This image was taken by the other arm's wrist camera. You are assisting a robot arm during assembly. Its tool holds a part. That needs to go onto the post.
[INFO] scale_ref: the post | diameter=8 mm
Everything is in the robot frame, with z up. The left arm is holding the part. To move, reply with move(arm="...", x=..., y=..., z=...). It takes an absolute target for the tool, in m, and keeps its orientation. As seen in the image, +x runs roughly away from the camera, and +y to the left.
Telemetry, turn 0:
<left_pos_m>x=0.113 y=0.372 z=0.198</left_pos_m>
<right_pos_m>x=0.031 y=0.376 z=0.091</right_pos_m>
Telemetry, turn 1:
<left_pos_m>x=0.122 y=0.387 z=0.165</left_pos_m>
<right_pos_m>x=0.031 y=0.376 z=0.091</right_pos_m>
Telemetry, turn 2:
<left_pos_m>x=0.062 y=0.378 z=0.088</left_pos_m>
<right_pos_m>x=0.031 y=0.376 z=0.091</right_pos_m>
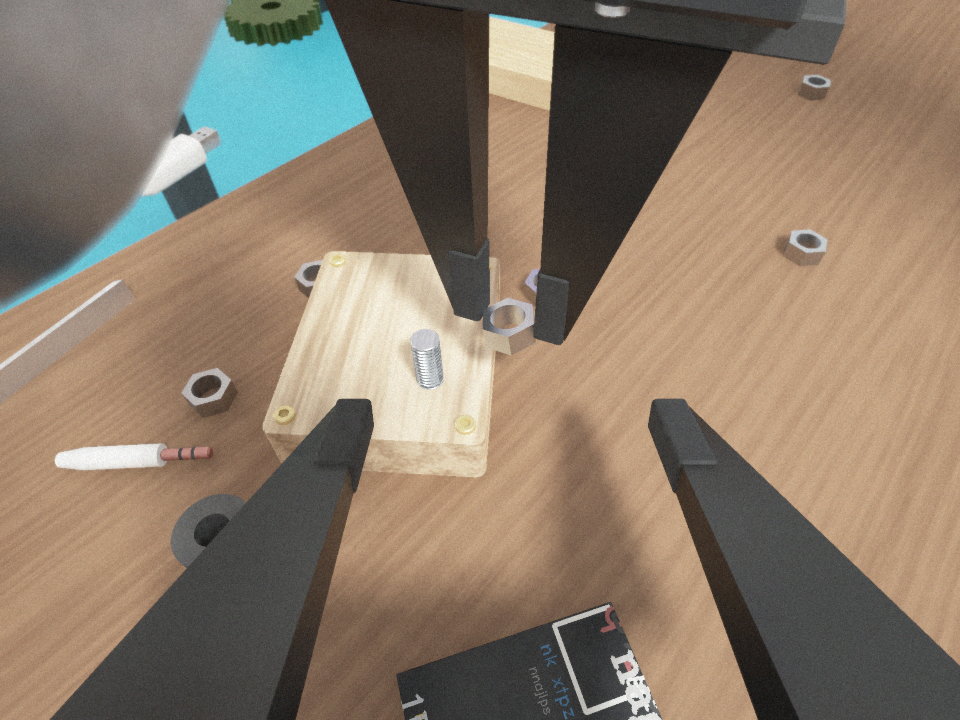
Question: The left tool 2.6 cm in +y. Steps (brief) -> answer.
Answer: Now at x=0.062 y=0.378 z=0.088
Move by x=0.000 y=0.026 z=0.000
x: 0.062 + 0.000 = 0.062
y: 0.378 + 0.026 = 0.404
z: 0.088 + 0.000 = 0.088
=> move(arm="left", x=0.062, y=0.404, z=0.088)
